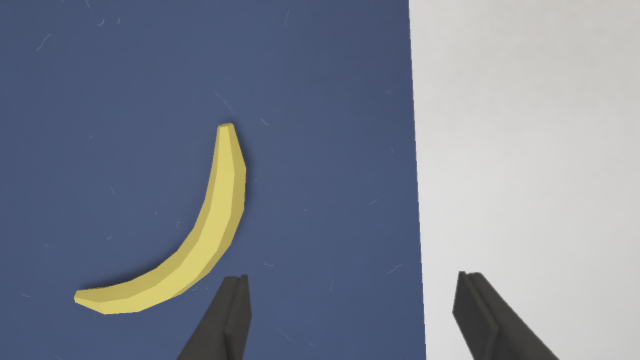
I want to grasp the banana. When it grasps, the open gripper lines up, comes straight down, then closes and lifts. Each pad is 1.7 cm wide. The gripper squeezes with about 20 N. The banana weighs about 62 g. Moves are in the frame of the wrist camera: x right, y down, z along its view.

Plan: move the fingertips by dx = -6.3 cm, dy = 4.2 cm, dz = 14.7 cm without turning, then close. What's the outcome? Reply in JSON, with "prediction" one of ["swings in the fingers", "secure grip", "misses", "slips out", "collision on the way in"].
{"prediction": "collision on the way in"}
